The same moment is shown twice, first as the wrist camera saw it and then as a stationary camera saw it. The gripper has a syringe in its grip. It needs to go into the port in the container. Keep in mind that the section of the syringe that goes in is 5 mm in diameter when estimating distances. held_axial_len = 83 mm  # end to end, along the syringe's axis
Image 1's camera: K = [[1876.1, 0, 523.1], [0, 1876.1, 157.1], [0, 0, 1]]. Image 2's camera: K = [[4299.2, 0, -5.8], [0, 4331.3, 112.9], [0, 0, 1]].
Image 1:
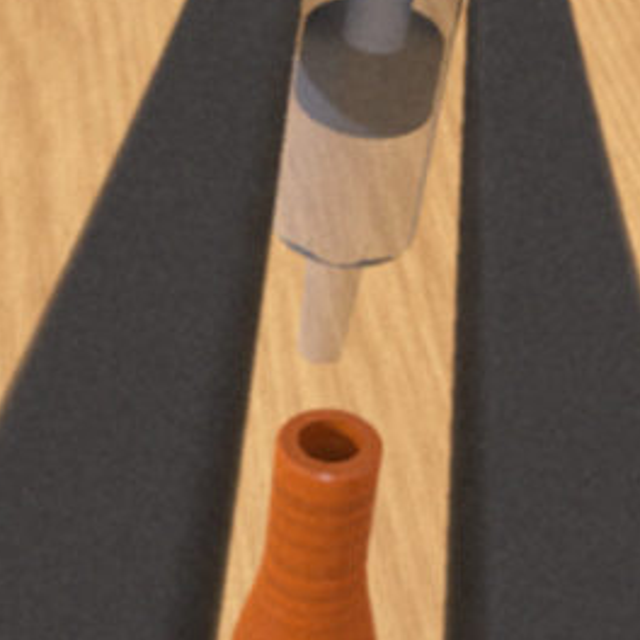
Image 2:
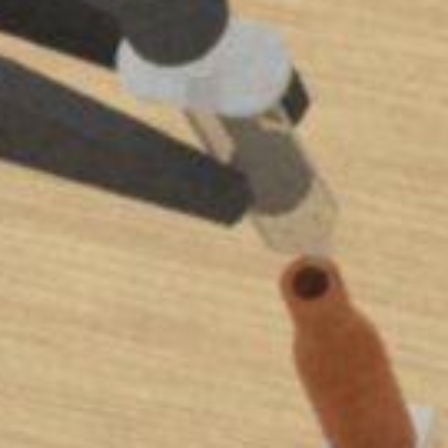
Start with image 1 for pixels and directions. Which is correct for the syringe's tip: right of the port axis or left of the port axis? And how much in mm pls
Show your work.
Leading end at x=320, y=348, port at x=330, y=440
Gap along the axis ≈ 8.4 mm
Pushed straight in, it lands at x=311, y=420
Its miss has a component of 20.4 px left
Scale that way ≈ 11.0 px/mm
Offset = 20.4 / 11.0 = 1.9 mm
=> left, 1.9 mm

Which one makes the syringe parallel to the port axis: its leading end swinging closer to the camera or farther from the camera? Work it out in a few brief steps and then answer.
If it were straight, the syringe would be seen about 52° from end-on
It's seen about 47° from end-on
Its rear end leans 52 - 47 = 5° closer to the camera, so its leading end points farther from the camera
=> closer

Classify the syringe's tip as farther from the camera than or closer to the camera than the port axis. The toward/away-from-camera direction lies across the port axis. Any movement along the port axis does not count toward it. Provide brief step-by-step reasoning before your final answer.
Image 1: leading end at x=320, y=348, port at x=330, y=440
Image 2: leading end at x=321, y=256, port at x=310, y=282
Let g be the gap along the axis, d the offset away from image 1's camera, and s the offset to the right in image 1
s ≈ -1.9 mm
In image 1 it looks 8.0 mm out along the axis: 0.75 g + 0.66 d = 8.0
In image 2 it looks 3.0 mm out along the axis: 0.43 g - 0.69 d - 0.59 s = 3.0
Solving: g = 8.4 mm, d = 2.5 mm
=> farther

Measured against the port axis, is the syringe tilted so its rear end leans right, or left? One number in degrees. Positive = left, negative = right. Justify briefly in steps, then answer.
Leading end at x=320, y=348
30 mm back along its center line: x=367, y=75
If it were straight, that would be at x=354, y=59
The difference has a component of 15.1 px right
At about 12.47 px/mm, that's 15.1 / 12.47 = 1.2 mm
Its rear end leans asin(1.2 / 30) = 2° that way, so its leading end points left
=> -2

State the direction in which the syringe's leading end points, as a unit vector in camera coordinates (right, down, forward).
[-0.19, 0.79, 0.59]

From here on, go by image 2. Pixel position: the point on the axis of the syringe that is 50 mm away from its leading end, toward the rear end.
x=237, y=117

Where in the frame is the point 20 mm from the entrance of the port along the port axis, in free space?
x=289, y=229

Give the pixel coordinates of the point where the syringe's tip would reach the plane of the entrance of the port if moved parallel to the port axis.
x=329, y=278

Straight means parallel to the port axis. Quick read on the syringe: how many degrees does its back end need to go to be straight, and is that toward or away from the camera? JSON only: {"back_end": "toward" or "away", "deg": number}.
{"back_end": "toward", "deg": 2}
